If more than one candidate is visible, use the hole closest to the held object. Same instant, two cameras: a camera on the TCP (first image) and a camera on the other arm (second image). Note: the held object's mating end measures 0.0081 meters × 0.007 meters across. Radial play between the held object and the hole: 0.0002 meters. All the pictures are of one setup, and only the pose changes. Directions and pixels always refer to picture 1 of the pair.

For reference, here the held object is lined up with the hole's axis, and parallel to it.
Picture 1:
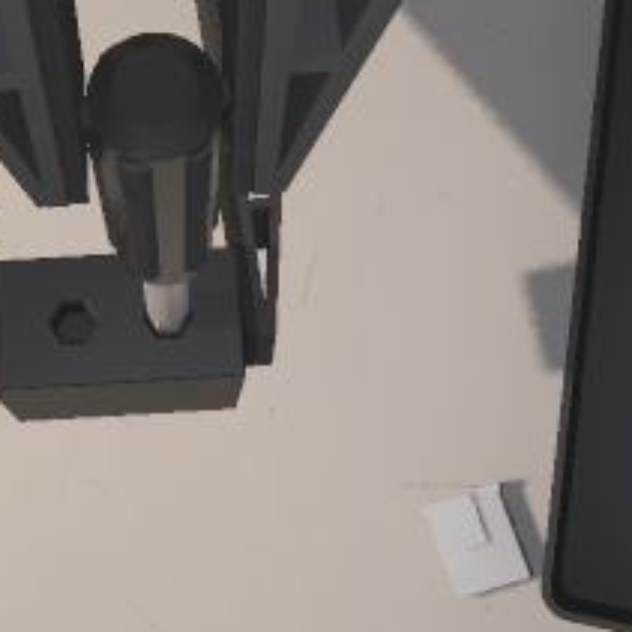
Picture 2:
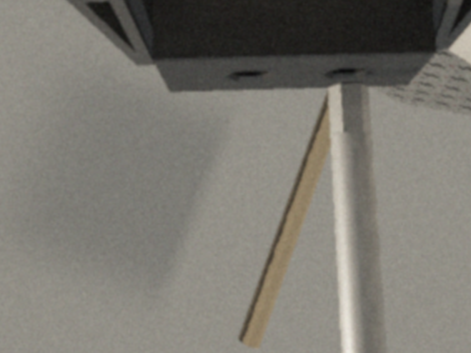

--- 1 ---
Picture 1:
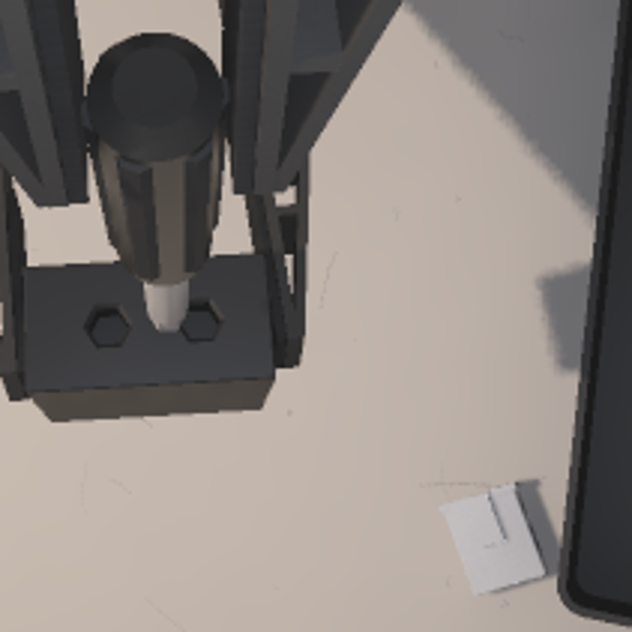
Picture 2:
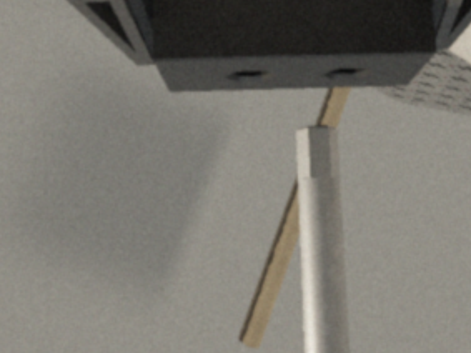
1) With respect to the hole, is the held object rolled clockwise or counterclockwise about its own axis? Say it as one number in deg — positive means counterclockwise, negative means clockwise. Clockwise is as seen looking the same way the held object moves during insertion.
0
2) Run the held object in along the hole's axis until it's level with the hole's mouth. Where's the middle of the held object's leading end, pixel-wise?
(168, 323)

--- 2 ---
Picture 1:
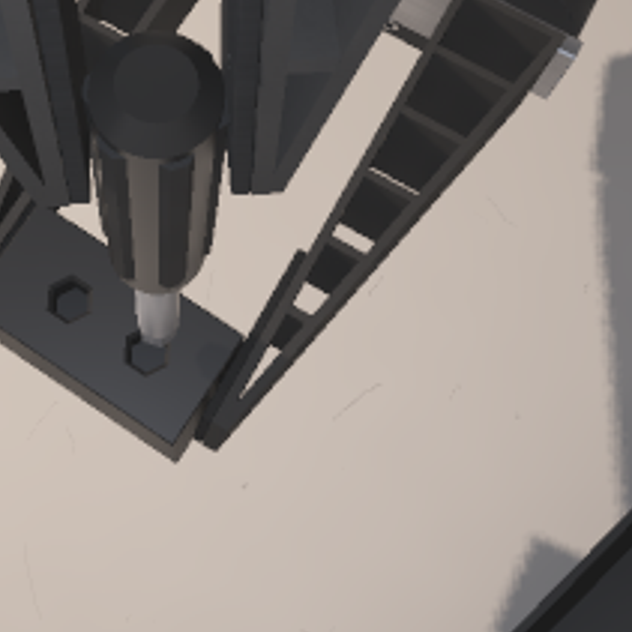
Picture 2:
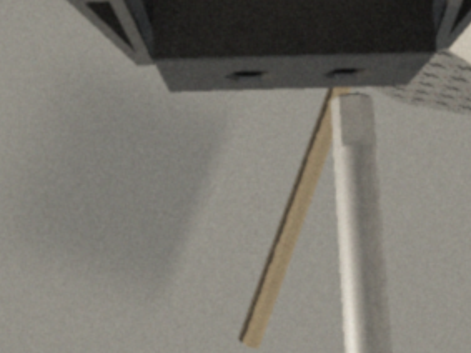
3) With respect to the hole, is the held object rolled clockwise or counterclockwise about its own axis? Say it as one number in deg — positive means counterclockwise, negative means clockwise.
14
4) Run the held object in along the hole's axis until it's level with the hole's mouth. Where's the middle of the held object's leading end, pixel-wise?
(158, 333)

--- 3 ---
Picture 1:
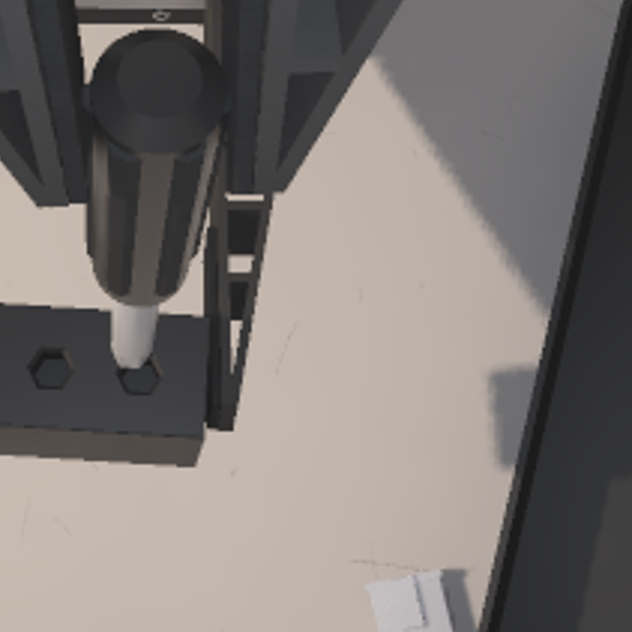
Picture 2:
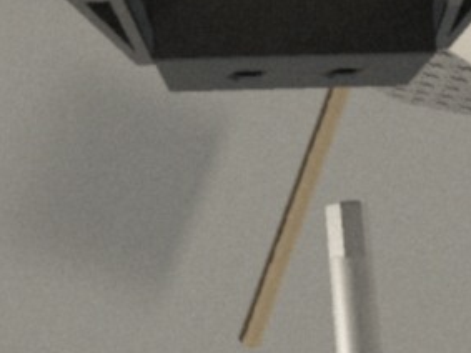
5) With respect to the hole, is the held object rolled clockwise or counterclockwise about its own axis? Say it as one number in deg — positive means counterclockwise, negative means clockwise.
-4
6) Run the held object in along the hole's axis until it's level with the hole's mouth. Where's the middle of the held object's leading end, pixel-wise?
(132, 372)

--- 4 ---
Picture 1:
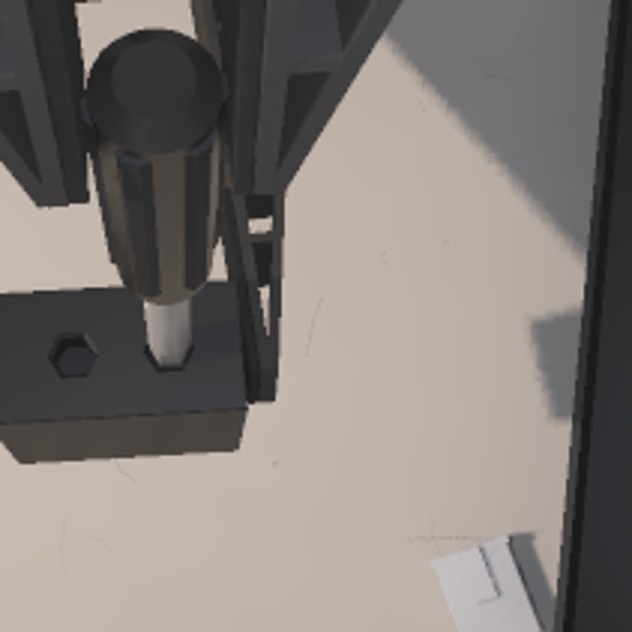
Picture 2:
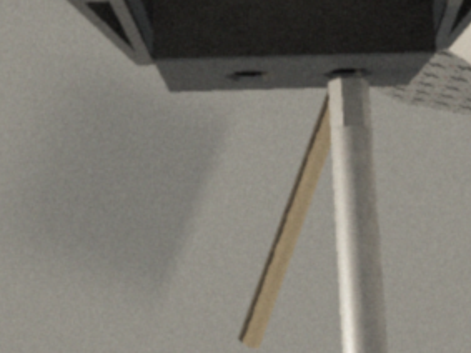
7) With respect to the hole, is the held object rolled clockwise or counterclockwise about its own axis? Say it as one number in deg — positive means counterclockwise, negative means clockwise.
0
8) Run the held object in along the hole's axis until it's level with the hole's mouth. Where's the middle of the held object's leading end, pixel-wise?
(169, 348)

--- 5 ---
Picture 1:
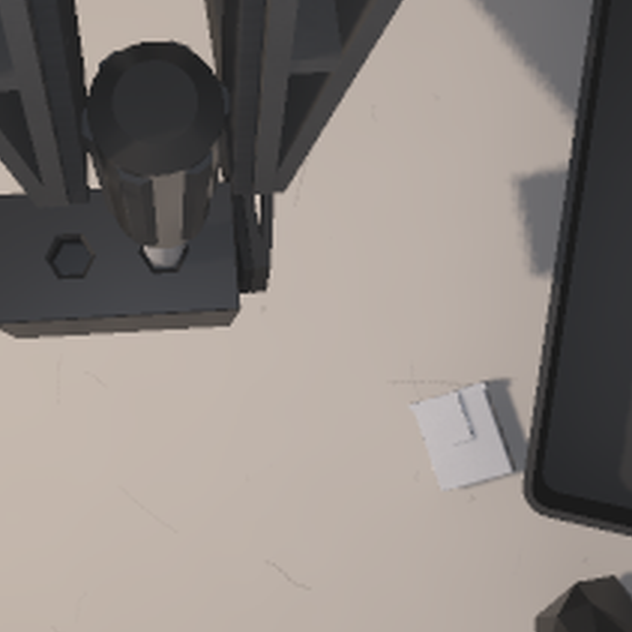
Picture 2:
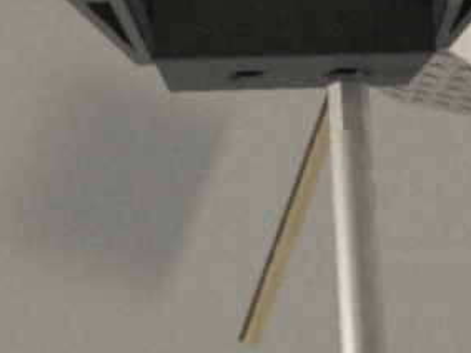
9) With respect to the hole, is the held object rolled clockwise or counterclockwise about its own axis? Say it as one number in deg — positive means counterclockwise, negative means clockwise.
0
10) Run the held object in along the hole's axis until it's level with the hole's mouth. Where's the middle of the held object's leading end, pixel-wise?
(164, 250)
